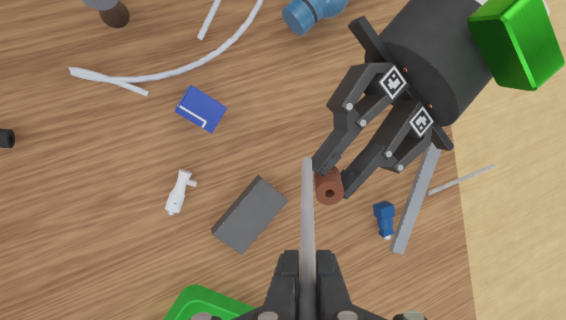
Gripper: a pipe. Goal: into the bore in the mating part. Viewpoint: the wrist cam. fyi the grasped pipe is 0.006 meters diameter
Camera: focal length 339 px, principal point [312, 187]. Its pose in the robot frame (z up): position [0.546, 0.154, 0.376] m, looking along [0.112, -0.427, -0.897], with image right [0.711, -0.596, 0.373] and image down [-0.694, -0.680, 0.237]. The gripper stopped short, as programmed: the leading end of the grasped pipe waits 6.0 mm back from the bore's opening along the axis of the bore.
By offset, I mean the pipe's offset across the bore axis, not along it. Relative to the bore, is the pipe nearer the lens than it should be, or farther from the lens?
Nearer
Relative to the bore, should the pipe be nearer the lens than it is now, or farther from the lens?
Farther
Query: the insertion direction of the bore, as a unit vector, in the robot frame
[0.44, 0.05, -0.90]
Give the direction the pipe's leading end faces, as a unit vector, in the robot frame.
[0.45, 0.00, -0.89]
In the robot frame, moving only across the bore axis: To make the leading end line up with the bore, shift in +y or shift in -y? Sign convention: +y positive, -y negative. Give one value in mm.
-32
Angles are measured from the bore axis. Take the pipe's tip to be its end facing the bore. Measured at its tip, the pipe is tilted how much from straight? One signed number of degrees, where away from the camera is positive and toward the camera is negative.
+2°
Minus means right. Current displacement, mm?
12 mm
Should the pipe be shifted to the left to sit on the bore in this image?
No
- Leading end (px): [307, 161]
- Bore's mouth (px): [329, 193]
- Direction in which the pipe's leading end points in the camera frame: [-0.02, -0.52, 0.85]
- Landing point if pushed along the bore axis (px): [306, 156]
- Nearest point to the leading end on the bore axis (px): [330, 198]
